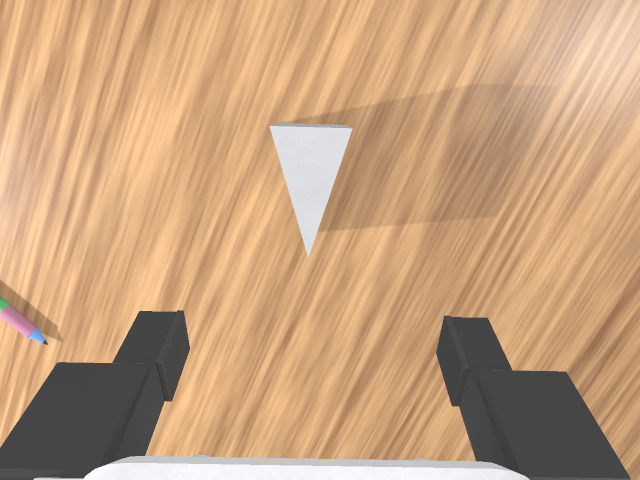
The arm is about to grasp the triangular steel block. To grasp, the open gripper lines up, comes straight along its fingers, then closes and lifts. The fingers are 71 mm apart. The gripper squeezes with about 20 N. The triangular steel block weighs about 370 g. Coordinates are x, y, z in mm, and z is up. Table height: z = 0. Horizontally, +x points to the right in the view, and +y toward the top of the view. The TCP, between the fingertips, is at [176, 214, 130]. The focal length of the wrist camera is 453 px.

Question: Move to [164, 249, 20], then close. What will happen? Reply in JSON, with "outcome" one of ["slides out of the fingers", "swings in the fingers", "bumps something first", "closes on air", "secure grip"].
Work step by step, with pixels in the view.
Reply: Open fingertips: [218, 160] and [361, 163]
Their height above the table: 20 mm
Way in: clear.
The fingers overlap it by 28 mm from their tips.
Width at the pads: 29 mm
Once gripped, the pads press on it about 15° from head-on.
Weight: about 370 g
Center of mass: [310, 167]
The pads can hold that.
Answer: {"outcome": "secure grip"}
